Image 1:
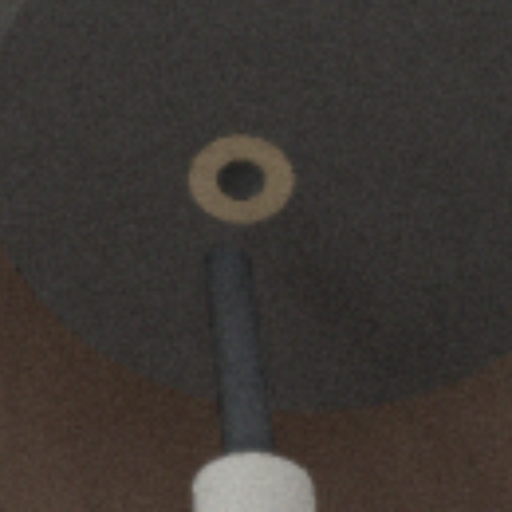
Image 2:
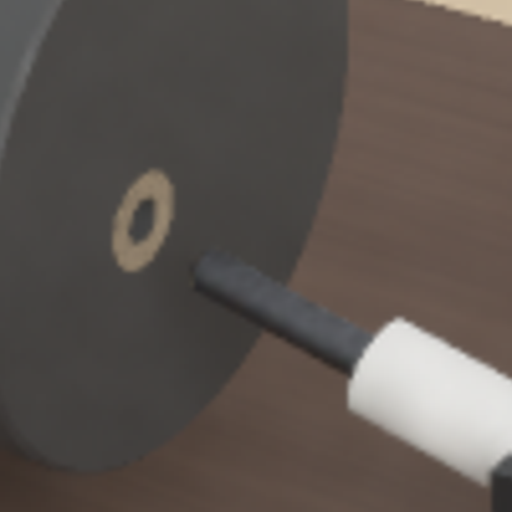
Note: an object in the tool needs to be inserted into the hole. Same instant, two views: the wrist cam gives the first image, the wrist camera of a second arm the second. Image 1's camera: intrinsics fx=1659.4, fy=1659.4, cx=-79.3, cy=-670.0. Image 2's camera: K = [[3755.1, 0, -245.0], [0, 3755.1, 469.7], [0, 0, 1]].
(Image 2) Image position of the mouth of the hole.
(142, 221)
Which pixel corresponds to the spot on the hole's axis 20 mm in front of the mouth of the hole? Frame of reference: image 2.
(341, 286)
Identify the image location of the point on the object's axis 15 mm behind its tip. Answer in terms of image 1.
(247, 445)
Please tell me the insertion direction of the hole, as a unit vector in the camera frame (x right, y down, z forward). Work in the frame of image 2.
[-0.77, -0.31, 0.56]
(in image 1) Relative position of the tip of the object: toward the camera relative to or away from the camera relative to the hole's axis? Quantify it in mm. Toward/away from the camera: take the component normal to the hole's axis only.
away, 0.8 mm
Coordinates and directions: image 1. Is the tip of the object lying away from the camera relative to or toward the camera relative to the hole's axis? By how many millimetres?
away, 0.8 mm
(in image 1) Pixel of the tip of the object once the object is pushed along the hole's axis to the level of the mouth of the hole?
(217, 189)
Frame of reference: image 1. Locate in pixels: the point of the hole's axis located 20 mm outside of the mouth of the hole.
(274, 377)
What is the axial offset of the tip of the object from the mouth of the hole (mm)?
7.2 mm
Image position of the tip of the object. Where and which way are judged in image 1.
(226, 255)
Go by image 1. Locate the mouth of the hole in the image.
(241, 179)
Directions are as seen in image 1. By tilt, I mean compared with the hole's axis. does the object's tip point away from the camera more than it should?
no
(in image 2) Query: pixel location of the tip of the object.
(199, 266)
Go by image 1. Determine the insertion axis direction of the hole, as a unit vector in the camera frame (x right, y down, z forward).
[0.06, -0.25, 0.97]
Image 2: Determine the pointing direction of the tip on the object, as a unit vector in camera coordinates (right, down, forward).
[-0.76, -0.48, 0.43]
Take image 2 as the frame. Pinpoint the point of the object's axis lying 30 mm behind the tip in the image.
(500, 434)
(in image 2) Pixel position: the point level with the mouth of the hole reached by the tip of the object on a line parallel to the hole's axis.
(129, 242)
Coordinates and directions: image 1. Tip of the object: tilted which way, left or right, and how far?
2° to the right
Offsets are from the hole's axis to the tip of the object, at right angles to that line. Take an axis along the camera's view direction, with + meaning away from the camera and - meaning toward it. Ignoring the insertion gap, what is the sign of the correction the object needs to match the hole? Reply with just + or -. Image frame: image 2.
+
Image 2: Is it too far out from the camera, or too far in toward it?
Too far in toward the camera, 1.0 mm.
